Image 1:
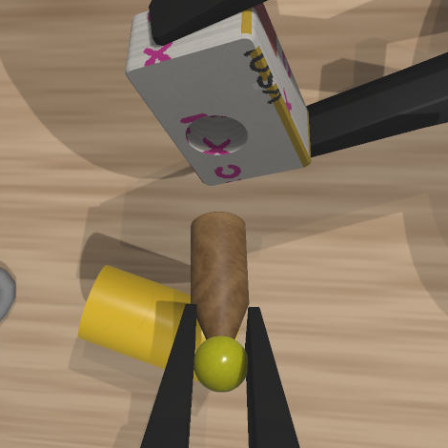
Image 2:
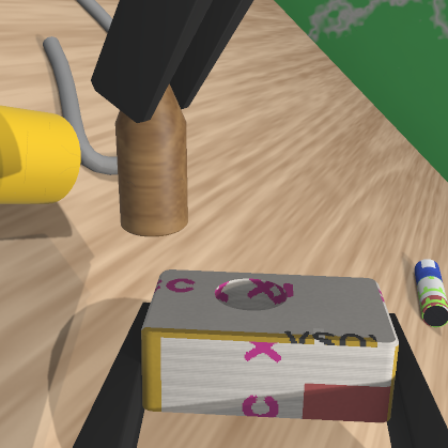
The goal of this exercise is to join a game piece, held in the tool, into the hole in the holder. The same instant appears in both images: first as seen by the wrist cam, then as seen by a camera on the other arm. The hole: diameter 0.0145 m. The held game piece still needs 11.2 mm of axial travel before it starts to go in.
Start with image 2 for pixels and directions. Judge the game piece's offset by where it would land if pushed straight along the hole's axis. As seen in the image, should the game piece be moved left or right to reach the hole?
Right
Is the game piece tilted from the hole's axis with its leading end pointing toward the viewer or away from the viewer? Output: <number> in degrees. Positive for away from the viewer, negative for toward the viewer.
2.6
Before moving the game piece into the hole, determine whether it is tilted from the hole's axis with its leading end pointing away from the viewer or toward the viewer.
Away
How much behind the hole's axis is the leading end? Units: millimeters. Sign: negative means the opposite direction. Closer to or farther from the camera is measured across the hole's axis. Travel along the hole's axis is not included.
9
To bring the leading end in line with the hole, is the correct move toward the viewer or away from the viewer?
Toward
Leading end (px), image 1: (218, 224)
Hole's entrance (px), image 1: (216, 135)
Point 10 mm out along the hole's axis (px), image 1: (215, 171)
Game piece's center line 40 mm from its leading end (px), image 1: (221, 382)
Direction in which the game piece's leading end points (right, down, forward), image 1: [0.01, -0.86, 0.52]
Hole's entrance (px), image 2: (251, 293)
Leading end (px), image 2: (154, 224)
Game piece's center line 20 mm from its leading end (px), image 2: (151, 129)
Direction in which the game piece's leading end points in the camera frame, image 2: [0.00, 0.93, 0.36]
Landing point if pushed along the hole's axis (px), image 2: (154, 274)
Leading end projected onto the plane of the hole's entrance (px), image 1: (219, 187)
